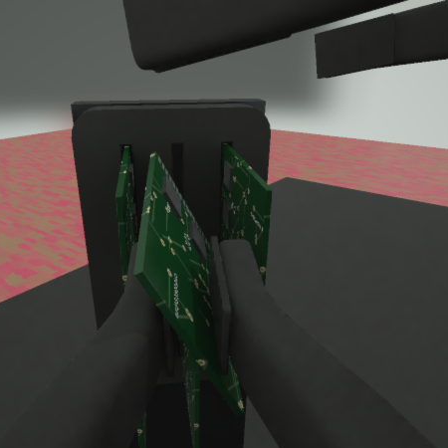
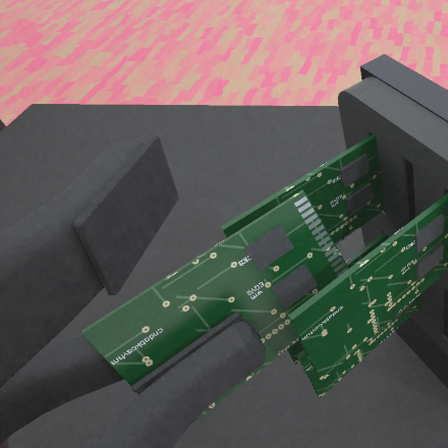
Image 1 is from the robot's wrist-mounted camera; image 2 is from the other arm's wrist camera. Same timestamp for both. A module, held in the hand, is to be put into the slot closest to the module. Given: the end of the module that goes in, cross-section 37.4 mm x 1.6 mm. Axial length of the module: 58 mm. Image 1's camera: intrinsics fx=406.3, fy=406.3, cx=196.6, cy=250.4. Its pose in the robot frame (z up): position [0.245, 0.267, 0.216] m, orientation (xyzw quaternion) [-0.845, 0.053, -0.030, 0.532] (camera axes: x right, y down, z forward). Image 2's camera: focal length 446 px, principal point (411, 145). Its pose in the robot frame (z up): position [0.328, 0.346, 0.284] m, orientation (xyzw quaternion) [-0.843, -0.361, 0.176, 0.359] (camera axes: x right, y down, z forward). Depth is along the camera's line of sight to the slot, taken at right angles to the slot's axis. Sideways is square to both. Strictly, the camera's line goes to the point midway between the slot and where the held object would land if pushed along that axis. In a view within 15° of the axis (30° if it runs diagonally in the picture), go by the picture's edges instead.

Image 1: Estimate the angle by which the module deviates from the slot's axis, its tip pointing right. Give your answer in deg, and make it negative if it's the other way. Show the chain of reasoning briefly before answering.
Tip at (185, 208)
50 mm back along its center line: (193, 322)
If it were straight, that would be at (212, 301)
The difference has a component of 23.7 px left
At about 5.49 px/mm, that's 23.7 / 5.49 = 4.3 mm
Its tail end leans asin(4.3 / 50) = 5° that way, so its tip points right
Final answer: 5
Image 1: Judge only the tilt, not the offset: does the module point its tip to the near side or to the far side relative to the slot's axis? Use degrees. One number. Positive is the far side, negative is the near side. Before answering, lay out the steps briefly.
Tip at (185, 208)
50 mm back along its center line: (193, 322)
If it were straight, that would be at (212, 301)
The difference has a component of 16.5 px to the far side
At about 4.55 px/mm, that's 16.5 / 4.55 = 3.6 mm
Its tail end leans asin(3.6 / 50) = 4° that way, so its tip points to the near side
Final answer: -4
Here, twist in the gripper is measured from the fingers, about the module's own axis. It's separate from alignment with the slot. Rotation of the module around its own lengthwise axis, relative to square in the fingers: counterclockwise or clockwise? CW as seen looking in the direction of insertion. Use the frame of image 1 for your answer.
counterclockwise
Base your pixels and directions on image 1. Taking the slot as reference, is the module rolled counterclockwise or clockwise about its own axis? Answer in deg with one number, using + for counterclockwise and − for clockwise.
27
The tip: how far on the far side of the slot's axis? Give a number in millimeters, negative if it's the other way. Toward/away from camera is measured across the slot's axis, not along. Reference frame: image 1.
-6.9
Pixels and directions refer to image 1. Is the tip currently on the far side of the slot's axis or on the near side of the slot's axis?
near side
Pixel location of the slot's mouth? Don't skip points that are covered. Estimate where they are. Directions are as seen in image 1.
(179, 199)
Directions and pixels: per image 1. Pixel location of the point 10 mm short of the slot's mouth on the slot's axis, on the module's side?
(181, 208)
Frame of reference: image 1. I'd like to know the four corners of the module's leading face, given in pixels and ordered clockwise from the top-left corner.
(150, 153), (156, 150), (215, 255), (211, 257)
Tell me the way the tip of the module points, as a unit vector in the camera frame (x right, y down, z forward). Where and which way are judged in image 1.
[-0.05, -0.51, 0.86]
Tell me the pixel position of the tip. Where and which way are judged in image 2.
(334, 242)
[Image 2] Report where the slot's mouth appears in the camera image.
(410, 203)
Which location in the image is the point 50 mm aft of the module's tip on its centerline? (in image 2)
(164, 363)
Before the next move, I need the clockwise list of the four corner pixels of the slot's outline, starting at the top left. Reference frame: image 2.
(404, 158), (411, 164), (415, 241), (409, 235)
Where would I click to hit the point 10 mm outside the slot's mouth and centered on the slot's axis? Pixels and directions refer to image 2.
(387, 220)
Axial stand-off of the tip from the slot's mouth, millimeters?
29.4 mm
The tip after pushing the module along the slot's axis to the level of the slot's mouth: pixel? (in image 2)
(408, 188)
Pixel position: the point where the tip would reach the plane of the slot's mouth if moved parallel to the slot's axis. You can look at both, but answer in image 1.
(177, 180)
